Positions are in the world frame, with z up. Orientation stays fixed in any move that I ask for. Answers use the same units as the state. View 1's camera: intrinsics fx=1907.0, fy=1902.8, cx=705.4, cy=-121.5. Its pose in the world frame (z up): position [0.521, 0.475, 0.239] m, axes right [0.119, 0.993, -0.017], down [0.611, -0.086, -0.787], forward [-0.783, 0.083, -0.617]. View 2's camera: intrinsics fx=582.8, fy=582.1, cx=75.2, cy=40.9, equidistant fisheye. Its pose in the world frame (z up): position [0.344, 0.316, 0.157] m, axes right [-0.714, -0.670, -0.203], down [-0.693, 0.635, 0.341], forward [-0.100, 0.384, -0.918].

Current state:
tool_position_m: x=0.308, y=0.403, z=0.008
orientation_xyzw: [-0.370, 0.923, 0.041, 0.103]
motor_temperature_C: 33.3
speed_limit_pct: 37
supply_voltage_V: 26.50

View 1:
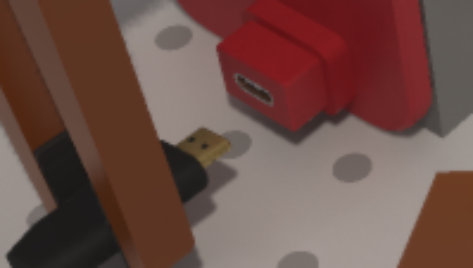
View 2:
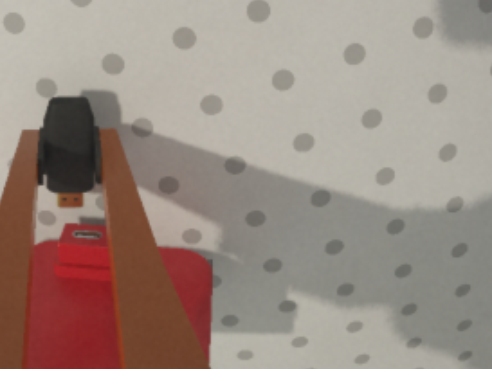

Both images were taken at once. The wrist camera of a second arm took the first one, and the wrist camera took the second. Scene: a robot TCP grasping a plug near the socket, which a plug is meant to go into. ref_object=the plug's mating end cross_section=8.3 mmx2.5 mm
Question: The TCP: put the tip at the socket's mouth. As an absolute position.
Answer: x=0.296, y=0.408, z=0.007
